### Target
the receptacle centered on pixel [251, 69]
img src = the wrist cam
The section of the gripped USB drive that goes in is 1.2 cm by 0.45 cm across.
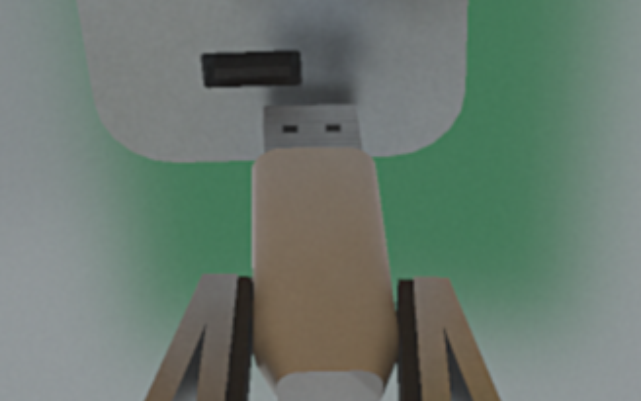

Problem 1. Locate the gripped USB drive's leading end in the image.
(309, 119)
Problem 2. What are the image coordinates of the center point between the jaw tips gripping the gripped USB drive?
(325, 301)
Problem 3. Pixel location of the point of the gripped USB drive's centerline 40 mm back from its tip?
(324, 325)
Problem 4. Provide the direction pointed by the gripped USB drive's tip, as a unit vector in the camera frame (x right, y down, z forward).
[-0.04, -0.62, 0.78]
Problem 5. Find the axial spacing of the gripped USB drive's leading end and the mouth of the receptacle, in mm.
2.4 mm
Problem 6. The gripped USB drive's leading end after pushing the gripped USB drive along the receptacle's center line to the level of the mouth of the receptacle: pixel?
(310, 109)
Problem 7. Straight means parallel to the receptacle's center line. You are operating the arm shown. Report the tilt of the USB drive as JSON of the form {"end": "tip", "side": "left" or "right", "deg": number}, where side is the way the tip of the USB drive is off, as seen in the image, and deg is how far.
{"end": "tip", "side": "left", "deg": 3}
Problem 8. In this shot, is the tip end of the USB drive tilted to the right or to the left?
It's tilted to the left.
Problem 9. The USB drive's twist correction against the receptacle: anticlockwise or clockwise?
The twist correction is anticlockwise.
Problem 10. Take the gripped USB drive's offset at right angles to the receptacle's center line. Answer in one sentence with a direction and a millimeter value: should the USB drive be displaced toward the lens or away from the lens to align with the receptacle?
It should be displaced 5.3 mm toward the lens.
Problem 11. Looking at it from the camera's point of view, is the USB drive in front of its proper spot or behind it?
behind
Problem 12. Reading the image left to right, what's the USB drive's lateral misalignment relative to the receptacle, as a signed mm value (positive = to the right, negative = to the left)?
+7.8 mm
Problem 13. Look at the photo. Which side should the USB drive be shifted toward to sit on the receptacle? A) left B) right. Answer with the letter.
A
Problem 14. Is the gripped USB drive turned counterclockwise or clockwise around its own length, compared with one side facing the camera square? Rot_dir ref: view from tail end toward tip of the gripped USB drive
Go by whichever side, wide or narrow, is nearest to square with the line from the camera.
Clockwise
